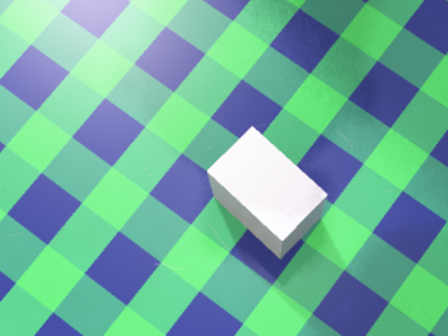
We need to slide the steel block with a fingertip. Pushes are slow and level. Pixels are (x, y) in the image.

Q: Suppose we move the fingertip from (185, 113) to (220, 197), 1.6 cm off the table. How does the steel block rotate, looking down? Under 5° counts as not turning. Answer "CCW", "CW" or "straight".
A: CCW
